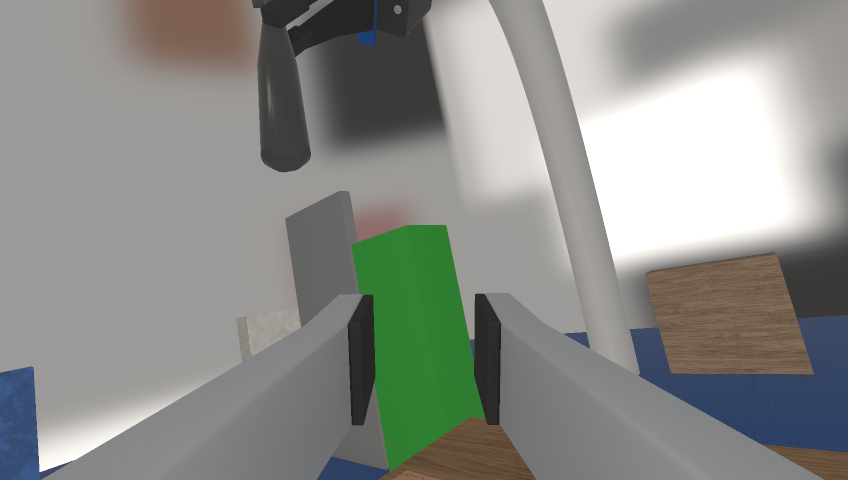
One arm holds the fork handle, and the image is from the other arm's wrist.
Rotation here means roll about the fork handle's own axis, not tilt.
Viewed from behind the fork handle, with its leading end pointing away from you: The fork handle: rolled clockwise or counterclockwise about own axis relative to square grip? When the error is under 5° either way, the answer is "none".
clockwise

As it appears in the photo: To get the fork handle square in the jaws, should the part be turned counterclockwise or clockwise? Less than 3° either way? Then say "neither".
clockwise
